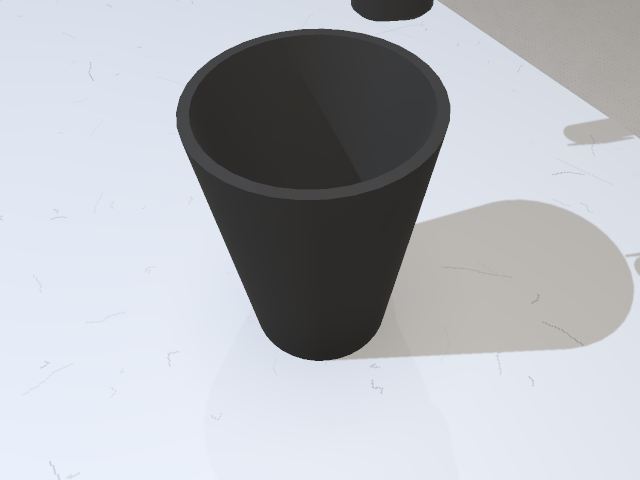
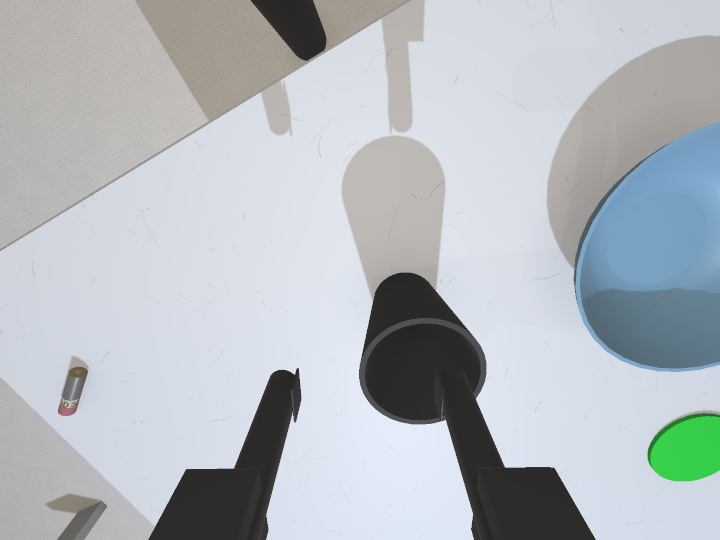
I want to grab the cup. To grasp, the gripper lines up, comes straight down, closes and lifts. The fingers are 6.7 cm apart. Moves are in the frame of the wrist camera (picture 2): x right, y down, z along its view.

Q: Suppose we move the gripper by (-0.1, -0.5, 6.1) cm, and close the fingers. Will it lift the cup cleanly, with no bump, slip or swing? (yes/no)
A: yes
